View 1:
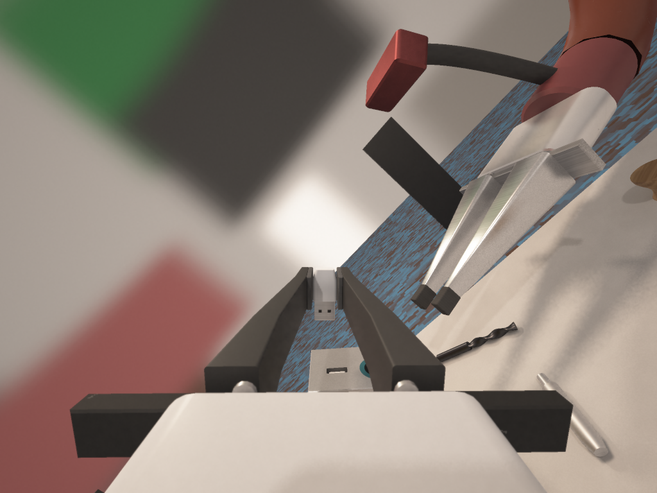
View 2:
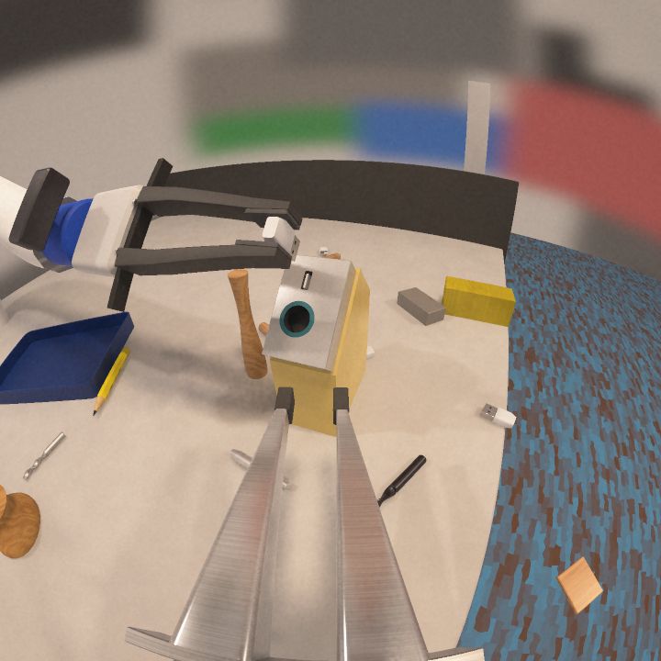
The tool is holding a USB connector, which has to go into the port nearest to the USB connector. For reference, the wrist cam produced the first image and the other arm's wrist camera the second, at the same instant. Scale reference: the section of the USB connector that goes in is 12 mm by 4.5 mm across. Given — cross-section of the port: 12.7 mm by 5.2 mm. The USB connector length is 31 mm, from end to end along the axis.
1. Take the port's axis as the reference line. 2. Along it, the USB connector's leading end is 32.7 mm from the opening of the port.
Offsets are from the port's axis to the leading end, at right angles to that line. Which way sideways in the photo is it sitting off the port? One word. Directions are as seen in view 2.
right
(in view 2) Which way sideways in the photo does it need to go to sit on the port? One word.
left
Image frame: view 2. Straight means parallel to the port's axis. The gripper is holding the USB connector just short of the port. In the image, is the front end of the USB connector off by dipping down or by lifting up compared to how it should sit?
up
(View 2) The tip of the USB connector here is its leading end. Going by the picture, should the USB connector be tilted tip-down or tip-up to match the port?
tip-down
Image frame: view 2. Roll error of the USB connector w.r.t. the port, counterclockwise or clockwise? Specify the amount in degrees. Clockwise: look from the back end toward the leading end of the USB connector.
0°
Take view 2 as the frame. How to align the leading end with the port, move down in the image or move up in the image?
down
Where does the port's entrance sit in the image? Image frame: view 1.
(336, 370)
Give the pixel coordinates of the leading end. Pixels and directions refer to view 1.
(324, 318)
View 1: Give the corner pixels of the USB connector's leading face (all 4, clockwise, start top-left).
(314, 317), (334, 317), (334, 320), (314, 320)
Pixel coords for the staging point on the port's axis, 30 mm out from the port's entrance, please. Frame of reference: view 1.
(334, 324)
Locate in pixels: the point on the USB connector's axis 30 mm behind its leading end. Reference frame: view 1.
(324, 269)
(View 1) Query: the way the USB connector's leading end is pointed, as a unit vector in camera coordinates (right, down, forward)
[-0.01, 0.98, 0.17]
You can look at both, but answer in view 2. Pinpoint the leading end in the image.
(294, 250)
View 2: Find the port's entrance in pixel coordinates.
(306, 280)
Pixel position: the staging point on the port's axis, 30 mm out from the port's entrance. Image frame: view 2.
(288, 261)
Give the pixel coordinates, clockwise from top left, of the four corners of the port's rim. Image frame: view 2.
(305, 270), (312, 271), (308, 290), (300, 289)
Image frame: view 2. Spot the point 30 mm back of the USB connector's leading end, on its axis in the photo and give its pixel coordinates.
(271, 227)
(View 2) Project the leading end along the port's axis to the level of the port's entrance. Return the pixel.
(312, 272)
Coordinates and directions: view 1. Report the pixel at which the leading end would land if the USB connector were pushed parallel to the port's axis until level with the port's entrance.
(327, 368)
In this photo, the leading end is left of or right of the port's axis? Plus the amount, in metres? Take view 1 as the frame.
left, 0.0054 m
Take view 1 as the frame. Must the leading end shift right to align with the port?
yes
